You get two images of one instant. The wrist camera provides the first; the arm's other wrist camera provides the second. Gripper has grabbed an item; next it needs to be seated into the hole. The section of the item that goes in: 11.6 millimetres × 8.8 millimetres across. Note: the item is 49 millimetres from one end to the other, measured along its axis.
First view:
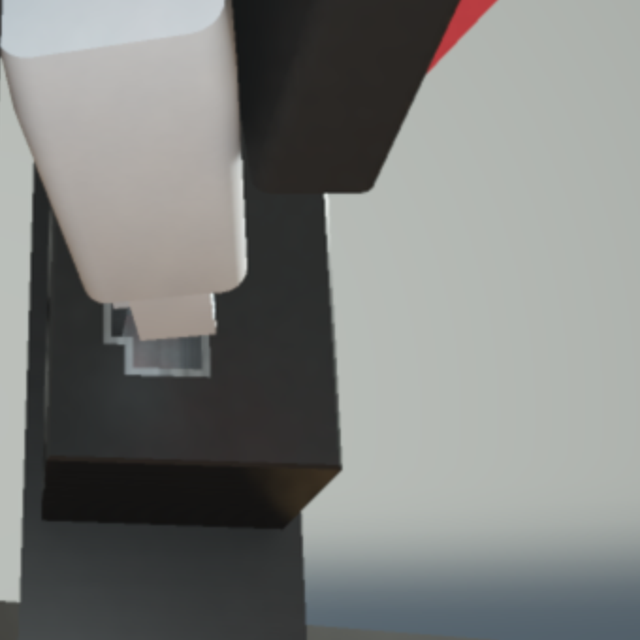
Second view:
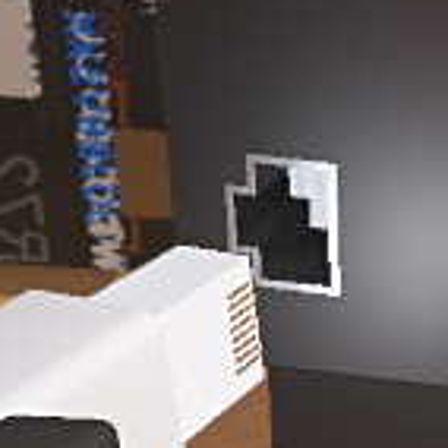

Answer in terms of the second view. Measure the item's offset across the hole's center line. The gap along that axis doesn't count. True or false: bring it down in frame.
False
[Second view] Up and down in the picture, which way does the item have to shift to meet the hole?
Up
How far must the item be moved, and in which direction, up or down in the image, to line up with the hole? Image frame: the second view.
2.5 mm up
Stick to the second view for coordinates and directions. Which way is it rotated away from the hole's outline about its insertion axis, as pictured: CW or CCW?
CCW
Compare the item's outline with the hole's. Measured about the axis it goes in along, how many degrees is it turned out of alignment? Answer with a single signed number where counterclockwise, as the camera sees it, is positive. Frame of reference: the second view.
+3 degrees
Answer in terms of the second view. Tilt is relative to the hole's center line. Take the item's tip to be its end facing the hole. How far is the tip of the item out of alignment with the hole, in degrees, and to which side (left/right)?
12 degrees, right
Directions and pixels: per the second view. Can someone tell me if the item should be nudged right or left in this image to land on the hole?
It should be nudged right.
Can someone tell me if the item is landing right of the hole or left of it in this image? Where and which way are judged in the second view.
It's landing left of it.
